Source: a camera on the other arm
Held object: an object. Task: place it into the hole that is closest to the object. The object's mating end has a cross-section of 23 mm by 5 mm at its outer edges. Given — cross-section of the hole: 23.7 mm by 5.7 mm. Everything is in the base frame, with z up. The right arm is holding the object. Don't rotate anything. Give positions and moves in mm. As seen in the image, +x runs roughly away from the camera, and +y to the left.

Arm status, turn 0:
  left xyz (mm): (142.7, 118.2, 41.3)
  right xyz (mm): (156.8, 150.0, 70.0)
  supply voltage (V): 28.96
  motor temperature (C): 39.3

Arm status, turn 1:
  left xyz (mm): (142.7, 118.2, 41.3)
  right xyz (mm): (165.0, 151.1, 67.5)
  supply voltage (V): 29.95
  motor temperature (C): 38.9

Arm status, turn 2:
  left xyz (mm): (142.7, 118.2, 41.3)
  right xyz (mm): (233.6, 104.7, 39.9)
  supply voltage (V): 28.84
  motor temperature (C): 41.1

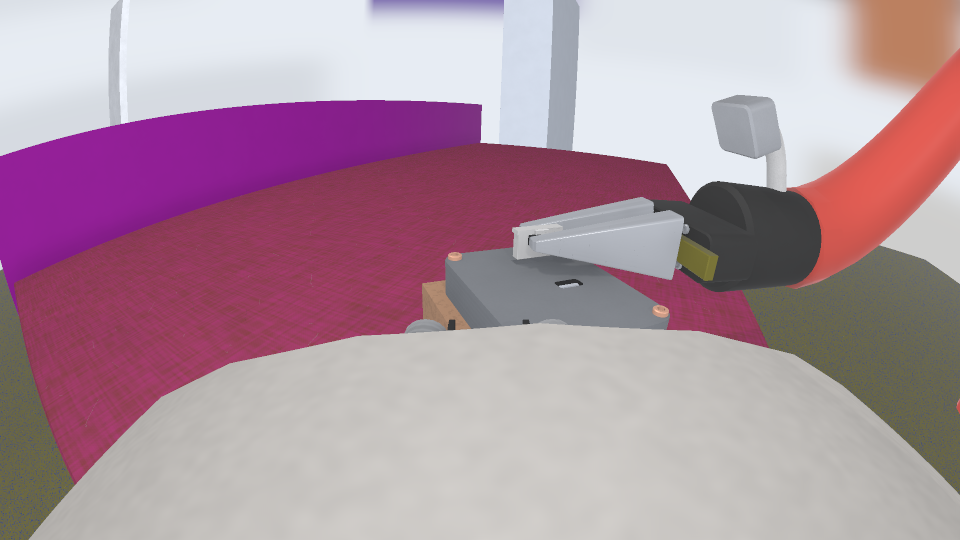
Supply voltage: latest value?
28.84 V

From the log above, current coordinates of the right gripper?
(233.6, 104.7, 39.9)
